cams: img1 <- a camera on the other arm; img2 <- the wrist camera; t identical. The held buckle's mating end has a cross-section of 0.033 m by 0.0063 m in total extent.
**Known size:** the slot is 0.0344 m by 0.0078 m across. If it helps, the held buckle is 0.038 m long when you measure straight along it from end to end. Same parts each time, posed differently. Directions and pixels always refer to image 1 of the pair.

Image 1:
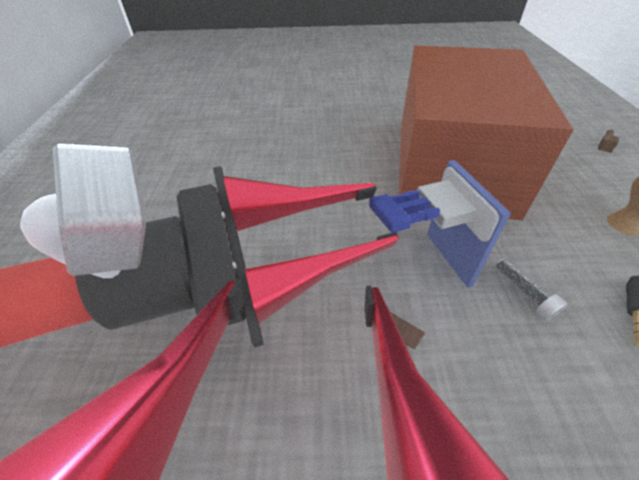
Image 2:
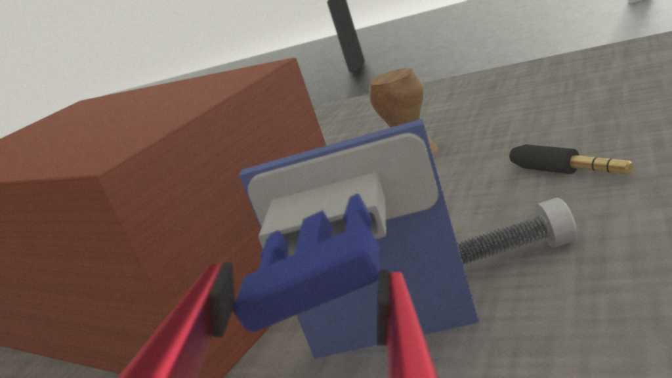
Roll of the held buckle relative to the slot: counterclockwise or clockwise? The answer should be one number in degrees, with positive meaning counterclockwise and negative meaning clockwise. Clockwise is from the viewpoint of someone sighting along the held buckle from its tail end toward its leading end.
10
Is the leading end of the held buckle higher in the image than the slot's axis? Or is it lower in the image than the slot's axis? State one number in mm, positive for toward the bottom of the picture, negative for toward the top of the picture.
-3.3
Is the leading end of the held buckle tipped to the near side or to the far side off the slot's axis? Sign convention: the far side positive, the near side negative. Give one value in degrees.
0
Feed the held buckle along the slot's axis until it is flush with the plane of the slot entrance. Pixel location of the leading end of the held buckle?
[432, 201]

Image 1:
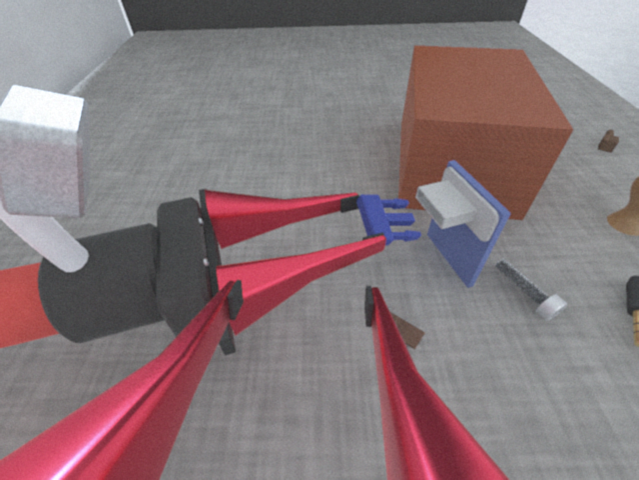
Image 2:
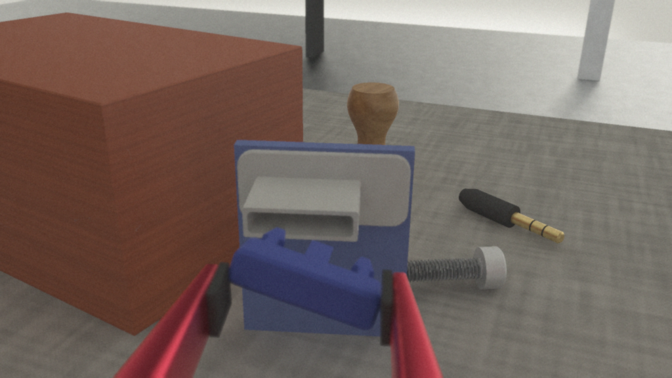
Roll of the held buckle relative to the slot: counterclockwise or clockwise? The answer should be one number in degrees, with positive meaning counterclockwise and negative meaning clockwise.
-17
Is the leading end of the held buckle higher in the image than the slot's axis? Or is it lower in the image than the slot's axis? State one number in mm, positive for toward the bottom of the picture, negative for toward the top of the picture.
5.5
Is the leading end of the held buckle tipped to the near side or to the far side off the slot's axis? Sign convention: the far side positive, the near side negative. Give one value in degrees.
11
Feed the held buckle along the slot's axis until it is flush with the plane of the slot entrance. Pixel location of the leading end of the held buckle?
[435, 213]

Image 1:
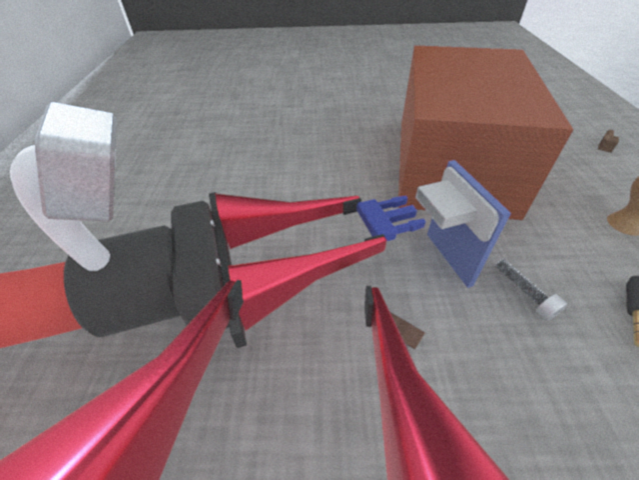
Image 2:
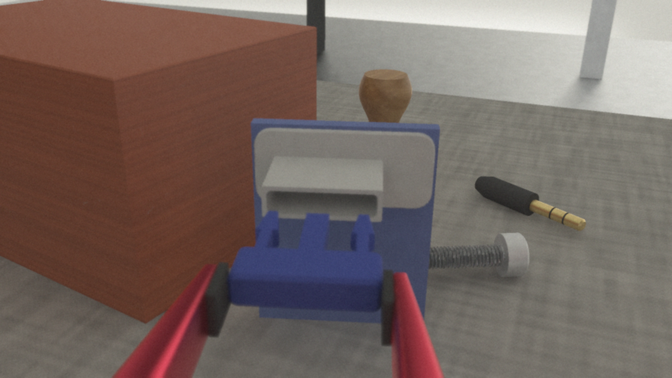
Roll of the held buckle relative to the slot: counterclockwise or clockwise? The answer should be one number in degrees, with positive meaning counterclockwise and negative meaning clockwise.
0
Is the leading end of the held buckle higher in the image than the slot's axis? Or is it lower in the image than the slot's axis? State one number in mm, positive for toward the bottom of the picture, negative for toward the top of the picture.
0.0
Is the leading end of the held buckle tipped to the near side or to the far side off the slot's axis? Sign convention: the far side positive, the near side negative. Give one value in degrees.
0
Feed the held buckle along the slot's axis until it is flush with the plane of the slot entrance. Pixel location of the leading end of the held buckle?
[429, 207]

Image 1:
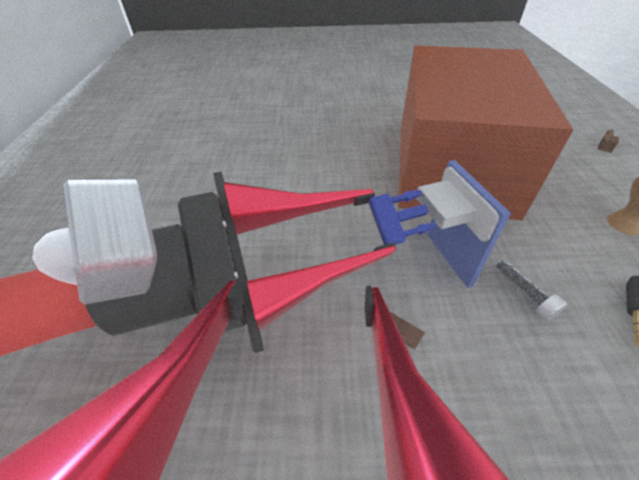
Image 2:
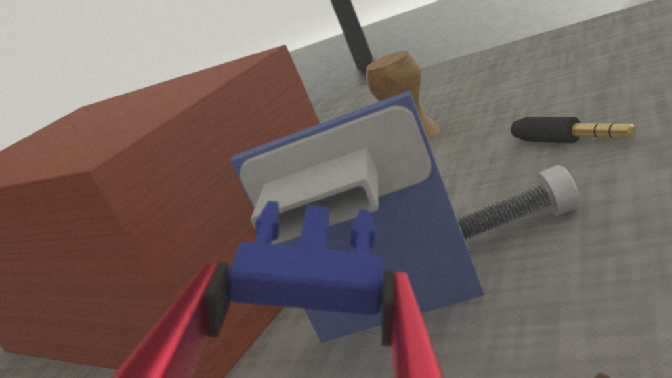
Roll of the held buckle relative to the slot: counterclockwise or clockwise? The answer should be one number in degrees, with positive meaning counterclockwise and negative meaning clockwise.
-26
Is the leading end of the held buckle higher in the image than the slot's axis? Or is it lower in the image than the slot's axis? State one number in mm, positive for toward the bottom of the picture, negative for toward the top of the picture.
0.9
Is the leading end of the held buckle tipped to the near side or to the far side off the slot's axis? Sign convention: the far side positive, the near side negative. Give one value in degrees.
-4
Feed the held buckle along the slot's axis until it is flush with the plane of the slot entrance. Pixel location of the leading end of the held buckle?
[431, 208]
